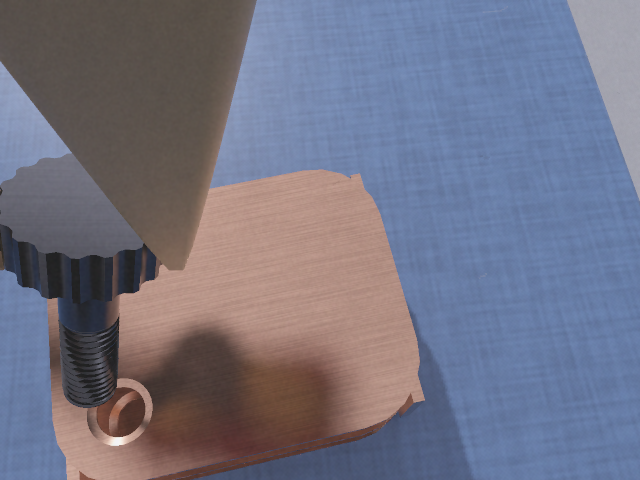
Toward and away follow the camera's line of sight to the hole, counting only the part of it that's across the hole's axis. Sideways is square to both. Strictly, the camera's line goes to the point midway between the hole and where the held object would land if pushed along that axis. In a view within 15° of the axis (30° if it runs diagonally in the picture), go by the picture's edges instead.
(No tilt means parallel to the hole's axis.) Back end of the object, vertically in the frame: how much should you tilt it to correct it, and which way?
29°, down

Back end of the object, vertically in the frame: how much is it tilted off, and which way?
29°, up

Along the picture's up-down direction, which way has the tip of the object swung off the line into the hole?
Downward

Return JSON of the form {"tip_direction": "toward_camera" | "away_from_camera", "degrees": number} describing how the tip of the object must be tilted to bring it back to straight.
{"tip_direction": "toward_camera", "degrees": 3}

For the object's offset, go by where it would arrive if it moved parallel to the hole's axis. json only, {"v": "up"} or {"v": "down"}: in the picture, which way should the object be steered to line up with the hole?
{"v": "down"}

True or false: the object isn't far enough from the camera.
False

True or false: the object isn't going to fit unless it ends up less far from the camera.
True
